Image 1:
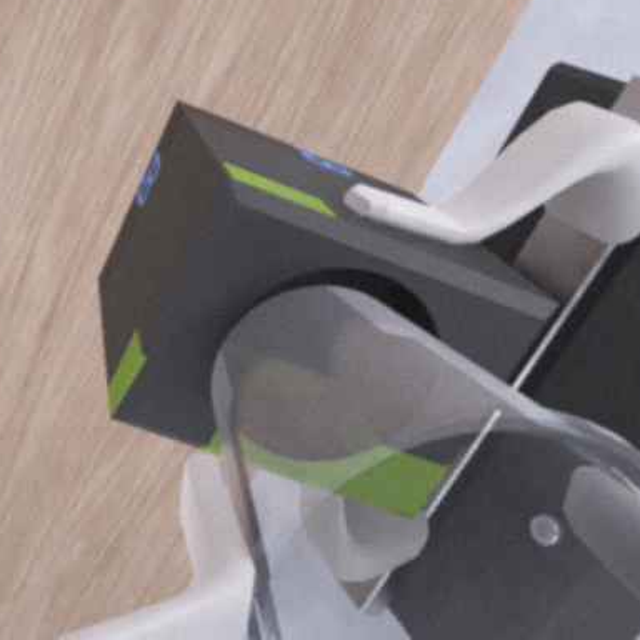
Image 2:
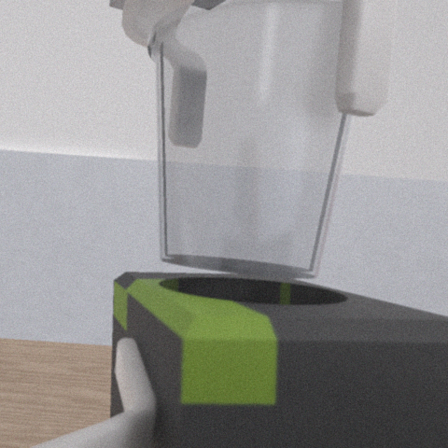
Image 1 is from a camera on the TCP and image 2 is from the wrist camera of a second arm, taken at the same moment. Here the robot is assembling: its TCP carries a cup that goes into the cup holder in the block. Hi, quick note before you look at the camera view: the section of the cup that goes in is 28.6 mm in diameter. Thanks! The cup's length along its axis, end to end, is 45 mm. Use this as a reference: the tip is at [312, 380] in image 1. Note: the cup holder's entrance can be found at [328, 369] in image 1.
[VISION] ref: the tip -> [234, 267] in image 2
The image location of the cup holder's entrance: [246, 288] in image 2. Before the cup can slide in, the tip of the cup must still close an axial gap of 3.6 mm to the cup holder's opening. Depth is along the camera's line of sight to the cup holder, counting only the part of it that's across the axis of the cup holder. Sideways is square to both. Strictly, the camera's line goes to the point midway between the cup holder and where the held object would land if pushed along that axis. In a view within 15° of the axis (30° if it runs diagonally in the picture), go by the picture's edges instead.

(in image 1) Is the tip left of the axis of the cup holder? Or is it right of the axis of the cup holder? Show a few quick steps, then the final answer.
Tip at [312, 380], cup holder at [328, 369]
Gap along the axis ≈ 3.6 mm
Pushed straight in, it lands at [305, 367]
Its miss has a component of 19.5 px left
Scale that way ≈ 7.03 px/mm
Offset = 19.5 / 7.03 = 2.8 mm
Final answer: Left
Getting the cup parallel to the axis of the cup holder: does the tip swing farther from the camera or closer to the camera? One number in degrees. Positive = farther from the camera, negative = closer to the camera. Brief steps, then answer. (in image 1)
If it were straight, the cup would be seen about 35° from end-on
It's seen about 33° from end-on
Its back end leans 35 - 33 = 2° closer to the camera, so its tip points farther from the camera
Final answer: -2
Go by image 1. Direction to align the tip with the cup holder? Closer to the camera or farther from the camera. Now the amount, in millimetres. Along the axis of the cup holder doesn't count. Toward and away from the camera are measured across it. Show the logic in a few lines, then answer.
Image 1: tip at [312, 380], cup holder at [328, 369]
Image 2: tip at [234, 267], cup holder at [246, 288]
Let g be the gap along the axis, d the offset away from image 1's camera, and s the offset to the right in image 1
s ≈ -2.8 mm
In image 1 it looks 0.3 mm out along the axis: 0.57 g + 0.82 d + 0.02 s = 0.3
In image 2 it looks 3.9 mm out along the axis: 0.99 g - 0.13 d - 0.03 s = 3.9
Solving: g = 3.6 mm, d = -2.1 mm
Final answer: Farther, 2.1 mm
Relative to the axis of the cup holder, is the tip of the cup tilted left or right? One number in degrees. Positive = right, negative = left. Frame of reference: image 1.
-3
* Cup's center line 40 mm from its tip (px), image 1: [446, 583]
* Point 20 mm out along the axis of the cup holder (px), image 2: [249, 182]
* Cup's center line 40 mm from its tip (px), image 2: [252, 62]
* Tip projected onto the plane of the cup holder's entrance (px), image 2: [233, 285]
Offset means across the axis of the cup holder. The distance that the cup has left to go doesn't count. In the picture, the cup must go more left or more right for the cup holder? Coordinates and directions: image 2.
More right
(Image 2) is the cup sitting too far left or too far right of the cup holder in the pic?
too far left
